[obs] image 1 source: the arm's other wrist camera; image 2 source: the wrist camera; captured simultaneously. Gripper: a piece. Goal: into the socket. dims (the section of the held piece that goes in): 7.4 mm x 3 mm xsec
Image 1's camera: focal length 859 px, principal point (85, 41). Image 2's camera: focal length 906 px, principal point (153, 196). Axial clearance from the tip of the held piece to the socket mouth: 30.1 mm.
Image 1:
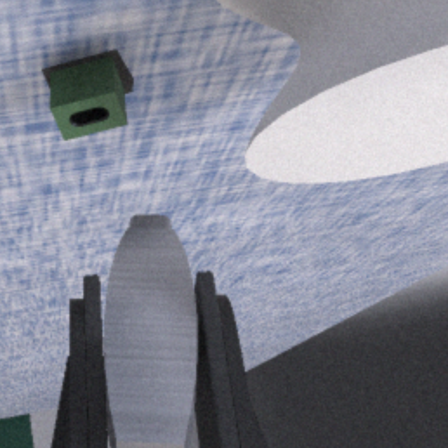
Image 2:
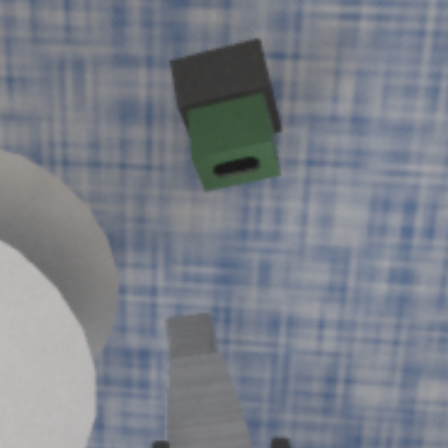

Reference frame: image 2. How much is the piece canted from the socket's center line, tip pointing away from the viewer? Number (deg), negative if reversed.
-19
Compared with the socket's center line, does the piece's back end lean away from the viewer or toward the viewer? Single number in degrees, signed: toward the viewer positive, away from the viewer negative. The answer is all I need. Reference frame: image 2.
-19
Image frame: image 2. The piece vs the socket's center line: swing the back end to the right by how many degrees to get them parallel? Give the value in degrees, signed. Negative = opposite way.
-4
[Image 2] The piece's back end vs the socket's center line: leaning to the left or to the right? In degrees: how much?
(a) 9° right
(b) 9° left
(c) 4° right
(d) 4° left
c
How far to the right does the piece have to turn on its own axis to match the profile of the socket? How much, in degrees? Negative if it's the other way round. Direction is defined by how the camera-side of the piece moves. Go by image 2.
-17
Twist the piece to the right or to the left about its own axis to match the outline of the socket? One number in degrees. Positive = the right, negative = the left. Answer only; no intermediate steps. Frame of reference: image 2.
-17
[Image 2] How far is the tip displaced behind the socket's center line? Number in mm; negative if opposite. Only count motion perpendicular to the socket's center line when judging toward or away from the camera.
0
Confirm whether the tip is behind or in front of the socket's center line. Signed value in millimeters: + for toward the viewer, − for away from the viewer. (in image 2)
0
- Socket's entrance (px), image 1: (89, 116)
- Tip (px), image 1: (150, 221)
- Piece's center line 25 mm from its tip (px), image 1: (150, 303)
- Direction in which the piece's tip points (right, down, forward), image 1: [0.07, -0.30, 0.95]
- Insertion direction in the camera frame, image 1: [-0.03, -0.59, 0.81]
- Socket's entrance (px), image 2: (236, 167)
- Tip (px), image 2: (188, 316)
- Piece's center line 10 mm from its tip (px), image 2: (197, 380)
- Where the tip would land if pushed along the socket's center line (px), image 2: (179, 173)
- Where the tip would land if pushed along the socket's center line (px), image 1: (137, 111)
